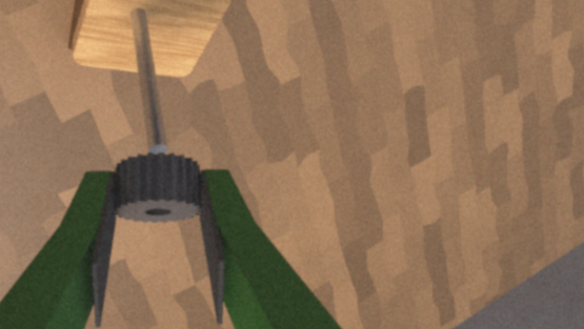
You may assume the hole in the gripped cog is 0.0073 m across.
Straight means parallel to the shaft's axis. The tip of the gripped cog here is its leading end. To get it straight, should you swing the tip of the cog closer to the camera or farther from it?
farther
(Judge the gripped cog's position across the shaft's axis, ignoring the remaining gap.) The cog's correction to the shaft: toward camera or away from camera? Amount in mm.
Away from camera, 3.2 mm.
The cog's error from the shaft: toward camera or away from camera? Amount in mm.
Toward camera, 3.2 mm.
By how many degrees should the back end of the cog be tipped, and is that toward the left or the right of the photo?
7°, toward the right.
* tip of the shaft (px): [158, 149]
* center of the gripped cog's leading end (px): [157, 168]
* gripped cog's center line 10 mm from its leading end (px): [157, 202]
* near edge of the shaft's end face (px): [157, 144]
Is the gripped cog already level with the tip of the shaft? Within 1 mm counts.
no
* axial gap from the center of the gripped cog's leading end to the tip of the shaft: 7.8 mm
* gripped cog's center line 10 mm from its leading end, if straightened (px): [162, 200]
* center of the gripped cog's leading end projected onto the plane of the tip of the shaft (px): [154, 144]
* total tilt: 11°
